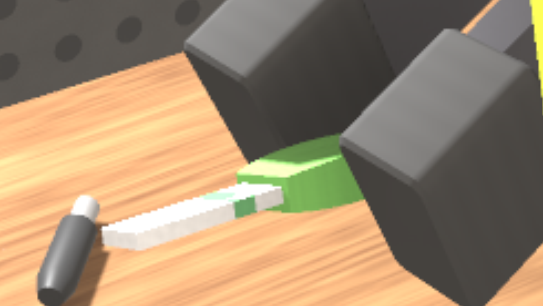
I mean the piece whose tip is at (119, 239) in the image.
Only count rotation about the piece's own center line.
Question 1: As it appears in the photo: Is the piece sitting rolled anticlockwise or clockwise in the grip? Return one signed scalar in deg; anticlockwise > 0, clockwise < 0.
+23
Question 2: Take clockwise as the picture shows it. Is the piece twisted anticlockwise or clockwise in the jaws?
anticlockwise
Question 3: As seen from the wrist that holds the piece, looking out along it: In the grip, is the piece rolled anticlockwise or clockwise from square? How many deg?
clockwise, 23°
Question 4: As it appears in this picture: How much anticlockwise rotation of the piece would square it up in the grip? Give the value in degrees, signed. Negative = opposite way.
-23
